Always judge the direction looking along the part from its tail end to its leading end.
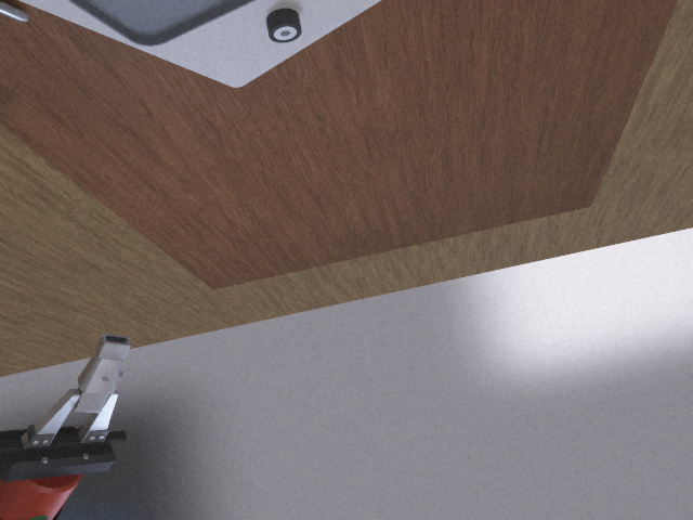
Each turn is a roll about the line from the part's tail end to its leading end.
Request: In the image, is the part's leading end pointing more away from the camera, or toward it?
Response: toward
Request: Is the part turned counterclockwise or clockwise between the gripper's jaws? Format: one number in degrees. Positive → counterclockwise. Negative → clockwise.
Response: 9
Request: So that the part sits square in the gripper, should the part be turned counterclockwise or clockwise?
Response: clockwise
